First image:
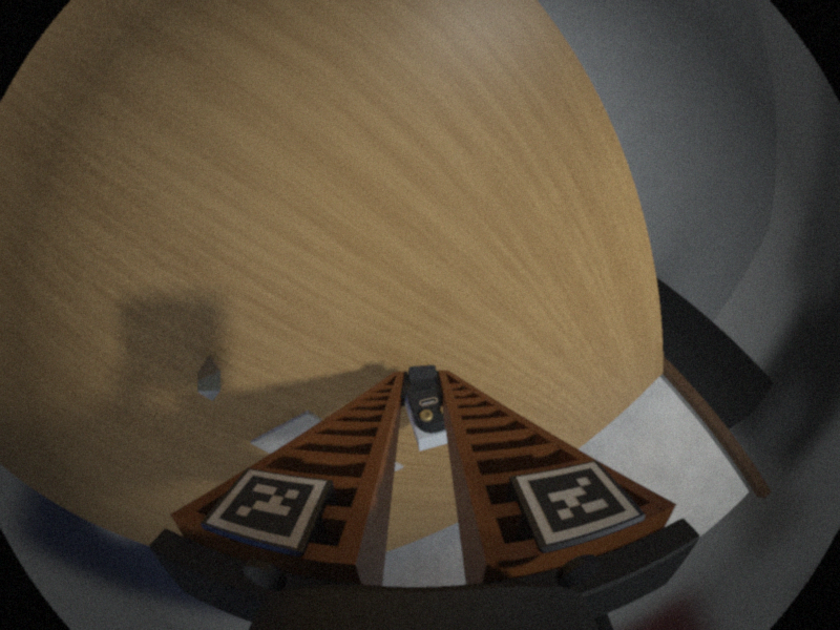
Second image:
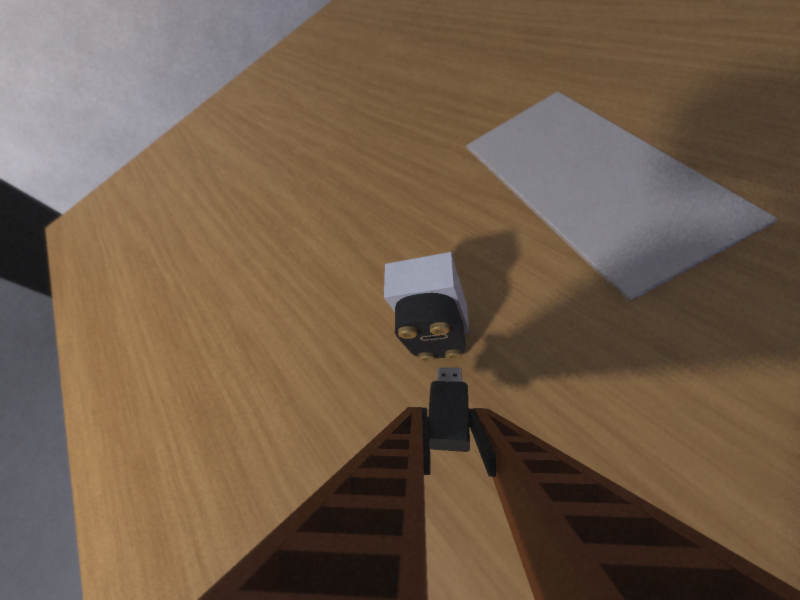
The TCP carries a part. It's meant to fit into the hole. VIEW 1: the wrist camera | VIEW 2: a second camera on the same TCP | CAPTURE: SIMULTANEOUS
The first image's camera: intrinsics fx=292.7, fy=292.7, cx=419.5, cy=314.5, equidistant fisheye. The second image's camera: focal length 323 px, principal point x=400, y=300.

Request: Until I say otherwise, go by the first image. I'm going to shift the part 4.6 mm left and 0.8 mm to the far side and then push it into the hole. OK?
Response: No. That move goes the wrong way. Swing the part's back end 5° left and 22° to the far side, pivoting on its tip. Turn it 9° counterclockwise, as seen from its back end. Move the part 4.6 mm right and 0.8 mm to the far side. Then slide it straight in.
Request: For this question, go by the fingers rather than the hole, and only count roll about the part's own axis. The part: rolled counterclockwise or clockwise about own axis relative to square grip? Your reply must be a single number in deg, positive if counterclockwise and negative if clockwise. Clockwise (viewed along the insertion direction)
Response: 5
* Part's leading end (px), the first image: x=418, y=389
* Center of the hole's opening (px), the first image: x=428, y=401
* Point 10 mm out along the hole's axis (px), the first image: x=428, y=390
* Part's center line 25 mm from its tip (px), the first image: x=422, y=373
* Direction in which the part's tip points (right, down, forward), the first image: [-0.07, 0.51, 0.86]
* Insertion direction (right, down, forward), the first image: [0.04, 0.80, 0.60]
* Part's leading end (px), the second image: x=449, y=369
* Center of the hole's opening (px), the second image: x=433, y=337
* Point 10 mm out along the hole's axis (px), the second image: x=435, y=364
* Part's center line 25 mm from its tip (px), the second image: x=448, y=442
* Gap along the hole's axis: 11.9 mm
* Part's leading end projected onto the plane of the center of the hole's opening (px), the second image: x=447, y=336
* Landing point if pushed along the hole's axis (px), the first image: x=419, y=403
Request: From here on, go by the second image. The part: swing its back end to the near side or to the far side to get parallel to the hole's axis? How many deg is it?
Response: Far side, 22°
